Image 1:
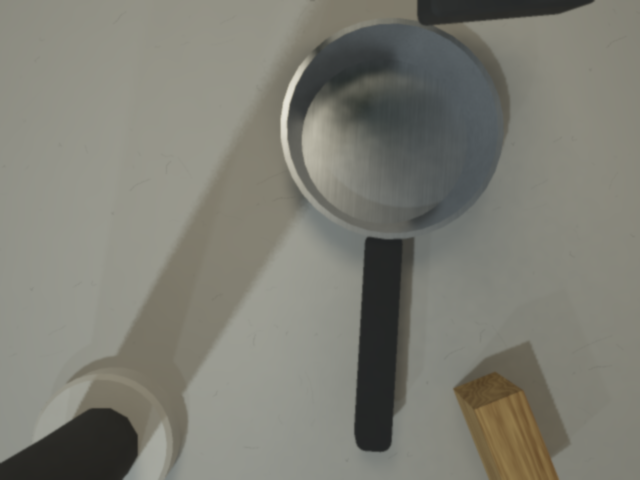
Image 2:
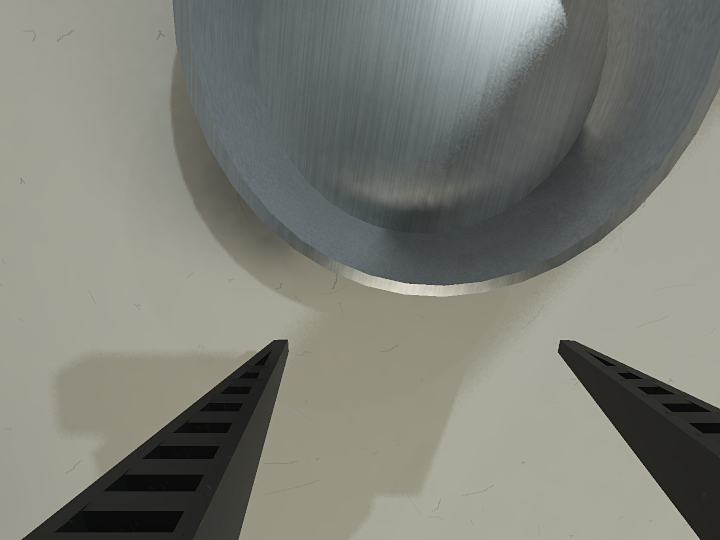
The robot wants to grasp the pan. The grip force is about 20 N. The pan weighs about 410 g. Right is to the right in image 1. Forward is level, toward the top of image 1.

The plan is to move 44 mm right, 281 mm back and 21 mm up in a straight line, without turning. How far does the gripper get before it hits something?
All the way
